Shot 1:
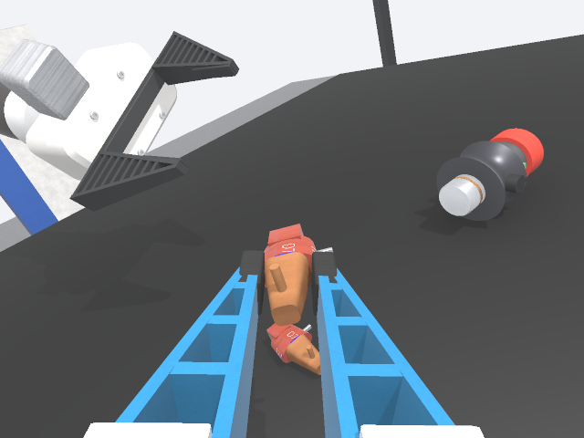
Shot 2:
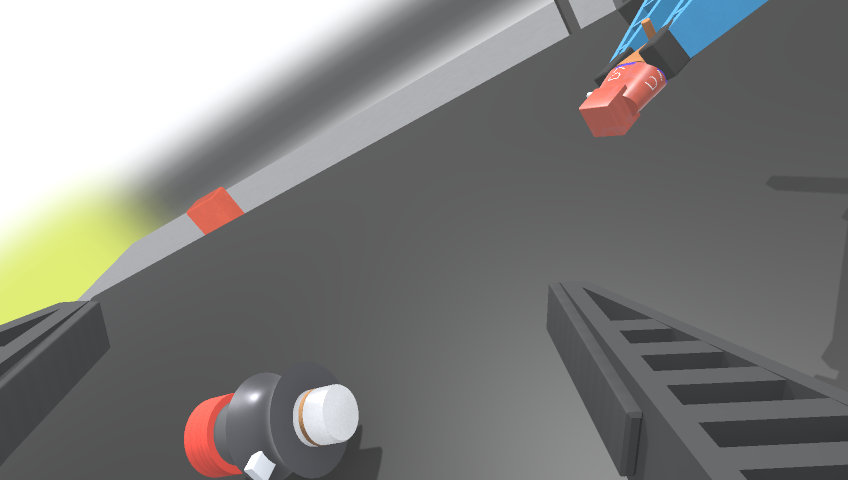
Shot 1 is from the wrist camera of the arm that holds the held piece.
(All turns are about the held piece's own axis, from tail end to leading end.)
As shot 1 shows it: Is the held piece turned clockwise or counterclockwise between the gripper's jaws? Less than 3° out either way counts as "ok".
Counterclockwise
